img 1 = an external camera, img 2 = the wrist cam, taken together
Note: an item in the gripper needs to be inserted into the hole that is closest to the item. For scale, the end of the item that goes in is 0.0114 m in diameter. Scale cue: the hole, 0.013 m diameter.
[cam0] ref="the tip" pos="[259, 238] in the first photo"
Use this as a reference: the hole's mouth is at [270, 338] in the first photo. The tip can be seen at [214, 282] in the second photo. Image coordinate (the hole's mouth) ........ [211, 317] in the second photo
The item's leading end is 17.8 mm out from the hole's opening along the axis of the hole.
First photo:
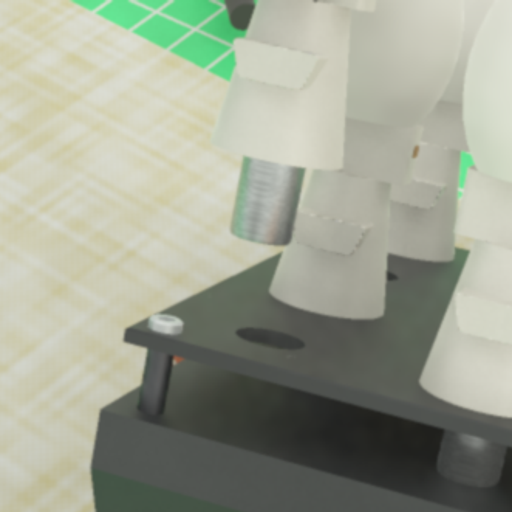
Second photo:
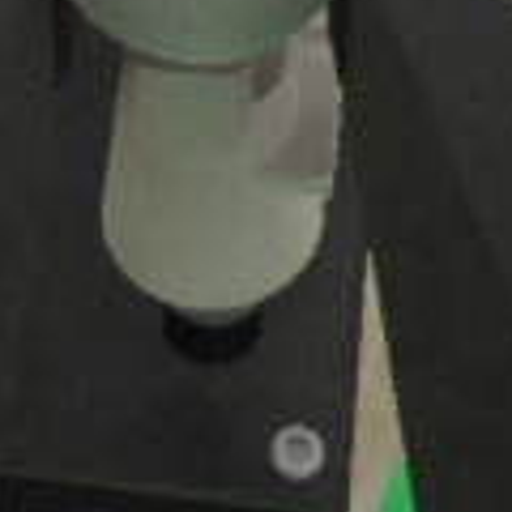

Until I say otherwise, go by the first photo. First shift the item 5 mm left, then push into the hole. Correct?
Not yet. That move goes the wrong way. Shift the item 5 mm right. Then slide it straight in.
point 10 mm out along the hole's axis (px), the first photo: [280, 285]
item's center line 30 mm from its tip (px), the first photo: [292, 71]
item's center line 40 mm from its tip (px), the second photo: [207, 68]
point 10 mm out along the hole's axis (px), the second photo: [211, 276]
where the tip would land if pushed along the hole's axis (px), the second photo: [215, 357]
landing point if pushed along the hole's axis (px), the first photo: [241, 332]
